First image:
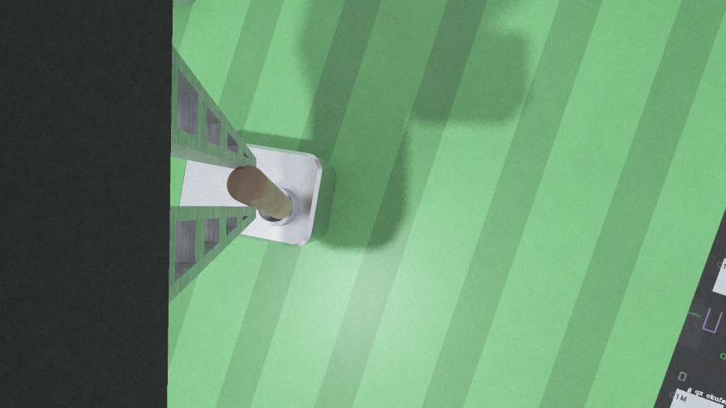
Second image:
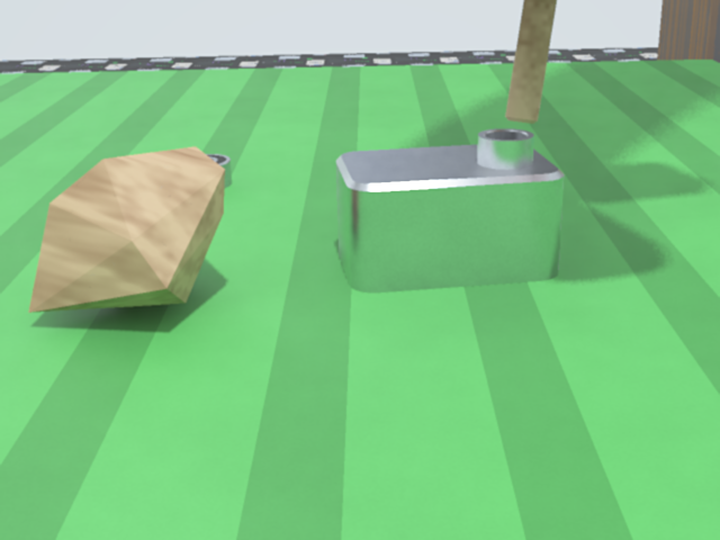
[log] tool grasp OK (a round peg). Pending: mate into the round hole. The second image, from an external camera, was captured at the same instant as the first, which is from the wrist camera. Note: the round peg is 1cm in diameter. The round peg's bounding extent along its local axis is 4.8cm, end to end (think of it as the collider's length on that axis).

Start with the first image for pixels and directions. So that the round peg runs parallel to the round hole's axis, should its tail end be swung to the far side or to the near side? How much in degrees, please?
far side, 12°
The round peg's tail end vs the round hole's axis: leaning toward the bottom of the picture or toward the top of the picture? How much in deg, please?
up, 7°
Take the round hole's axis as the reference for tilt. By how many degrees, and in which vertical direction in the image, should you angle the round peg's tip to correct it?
7° up
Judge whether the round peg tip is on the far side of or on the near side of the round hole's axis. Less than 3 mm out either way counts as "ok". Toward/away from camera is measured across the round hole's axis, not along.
near side
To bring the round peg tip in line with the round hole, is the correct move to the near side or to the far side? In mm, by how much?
far side, 4.8 mm
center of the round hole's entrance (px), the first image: [273, 206]
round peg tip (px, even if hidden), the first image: [280, 207]
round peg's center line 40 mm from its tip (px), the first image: [253, 188]
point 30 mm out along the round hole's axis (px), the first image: [234, 206]
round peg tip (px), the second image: [520, 122]
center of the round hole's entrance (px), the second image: [505, 134]
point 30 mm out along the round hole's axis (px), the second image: [509, 35]
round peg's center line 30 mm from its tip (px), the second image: [536, 22]
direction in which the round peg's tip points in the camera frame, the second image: [-0.13, 0.97, 0.18]
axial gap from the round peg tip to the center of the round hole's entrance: 3.6 mm
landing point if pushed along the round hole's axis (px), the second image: [520, 133]
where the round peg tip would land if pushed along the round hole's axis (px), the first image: [284, 207]
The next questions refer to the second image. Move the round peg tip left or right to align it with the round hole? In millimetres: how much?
left, 4.4 mm
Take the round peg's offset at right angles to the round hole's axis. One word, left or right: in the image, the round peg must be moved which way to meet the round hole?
left
